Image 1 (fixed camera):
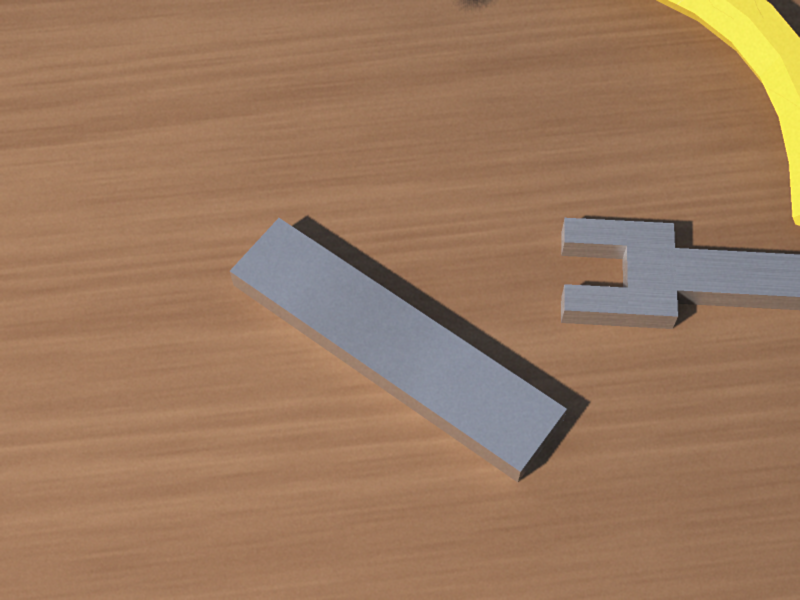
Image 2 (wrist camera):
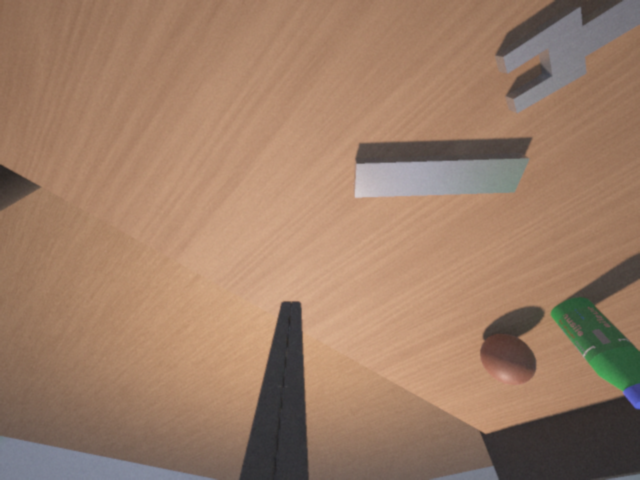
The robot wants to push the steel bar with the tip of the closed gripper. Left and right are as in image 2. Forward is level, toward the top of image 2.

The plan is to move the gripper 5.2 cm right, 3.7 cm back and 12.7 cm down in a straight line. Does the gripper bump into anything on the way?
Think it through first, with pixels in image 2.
Path of the gripper's tip: [292, 308] to [361, 221]
Height above the table: 14.3 cm to 1.7 cm
Nothing is in the way.
Answer: No.
